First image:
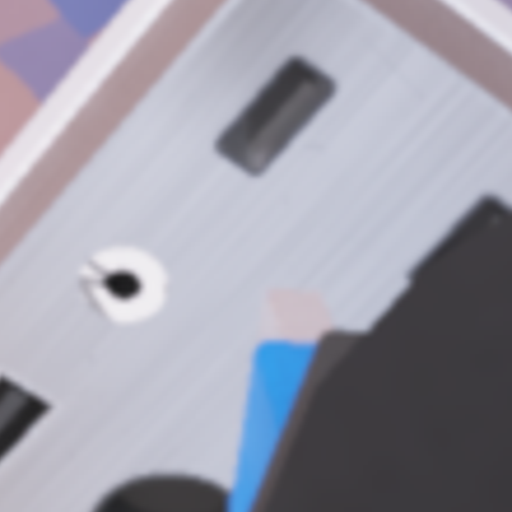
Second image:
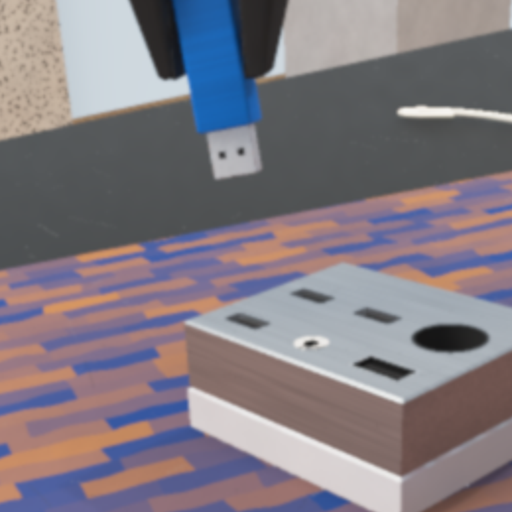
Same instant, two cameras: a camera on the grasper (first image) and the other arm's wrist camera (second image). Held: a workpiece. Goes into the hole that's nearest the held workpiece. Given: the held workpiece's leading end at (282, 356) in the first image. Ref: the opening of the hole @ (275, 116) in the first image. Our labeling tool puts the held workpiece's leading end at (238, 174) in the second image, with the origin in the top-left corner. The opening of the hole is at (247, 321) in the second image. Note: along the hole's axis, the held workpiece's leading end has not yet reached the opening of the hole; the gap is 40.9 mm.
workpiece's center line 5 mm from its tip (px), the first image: (292, 386)
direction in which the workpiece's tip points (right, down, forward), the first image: [-0.13, -0.22, 0.97]
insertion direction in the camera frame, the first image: [0.00, -0.37, 0.93]
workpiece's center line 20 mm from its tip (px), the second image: (224, 94)
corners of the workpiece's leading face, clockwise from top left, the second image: (214, 179), (220, 177), (262, 169), (256, 172)
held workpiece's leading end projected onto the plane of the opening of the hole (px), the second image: (247, 321)
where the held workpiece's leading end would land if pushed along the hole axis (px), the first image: (272, 116)

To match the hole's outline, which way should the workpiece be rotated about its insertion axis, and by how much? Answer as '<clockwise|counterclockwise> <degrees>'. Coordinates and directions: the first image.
clockwise 30

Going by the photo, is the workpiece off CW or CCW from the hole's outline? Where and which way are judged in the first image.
It's off 30° CCW.

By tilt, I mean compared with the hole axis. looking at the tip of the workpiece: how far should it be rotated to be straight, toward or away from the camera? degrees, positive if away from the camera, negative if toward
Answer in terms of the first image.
-8°

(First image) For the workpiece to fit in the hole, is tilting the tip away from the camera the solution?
No

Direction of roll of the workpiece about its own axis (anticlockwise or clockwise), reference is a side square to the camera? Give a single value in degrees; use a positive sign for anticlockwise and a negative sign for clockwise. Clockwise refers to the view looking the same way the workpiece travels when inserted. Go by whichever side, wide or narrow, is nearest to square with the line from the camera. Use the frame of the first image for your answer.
-24

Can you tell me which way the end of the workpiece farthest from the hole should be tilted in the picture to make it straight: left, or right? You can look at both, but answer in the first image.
Left

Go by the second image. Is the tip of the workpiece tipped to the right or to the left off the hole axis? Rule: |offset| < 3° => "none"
right

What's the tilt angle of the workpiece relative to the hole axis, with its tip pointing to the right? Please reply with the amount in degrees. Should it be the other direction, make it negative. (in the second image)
7
